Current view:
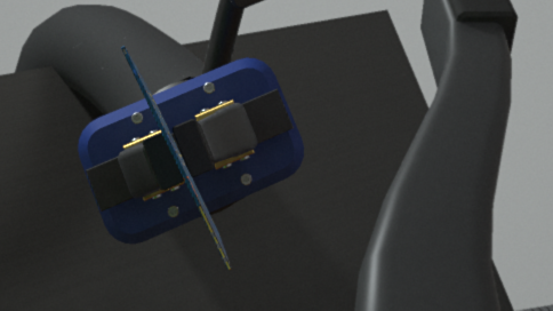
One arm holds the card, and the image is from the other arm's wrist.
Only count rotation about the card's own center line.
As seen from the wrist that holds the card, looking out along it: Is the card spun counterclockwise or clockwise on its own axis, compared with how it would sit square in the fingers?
clockwise
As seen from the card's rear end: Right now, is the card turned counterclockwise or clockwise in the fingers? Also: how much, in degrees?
clockwise, 4.4°
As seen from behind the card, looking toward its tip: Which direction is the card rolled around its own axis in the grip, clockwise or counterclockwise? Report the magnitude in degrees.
clockwise, 4.4°
